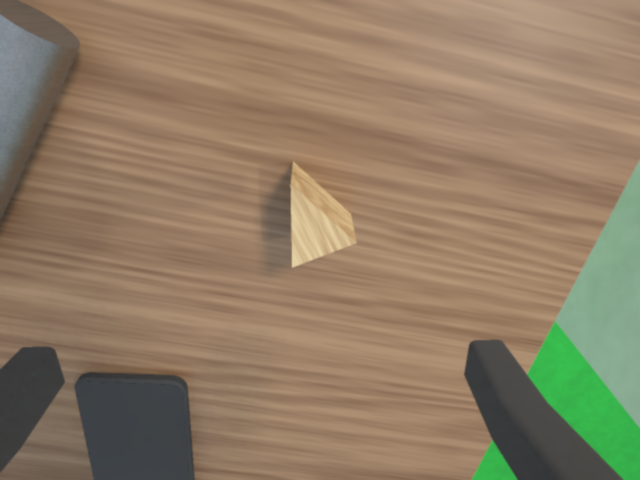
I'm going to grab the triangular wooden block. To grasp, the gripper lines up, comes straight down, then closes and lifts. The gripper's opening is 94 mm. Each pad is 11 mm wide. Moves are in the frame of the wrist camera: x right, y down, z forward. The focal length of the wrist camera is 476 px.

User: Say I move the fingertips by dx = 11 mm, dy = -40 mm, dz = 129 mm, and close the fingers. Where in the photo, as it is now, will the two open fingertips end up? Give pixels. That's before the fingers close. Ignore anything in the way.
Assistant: (222, 217) and (408, 215)

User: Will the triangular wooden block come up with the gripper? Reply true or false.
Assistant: true
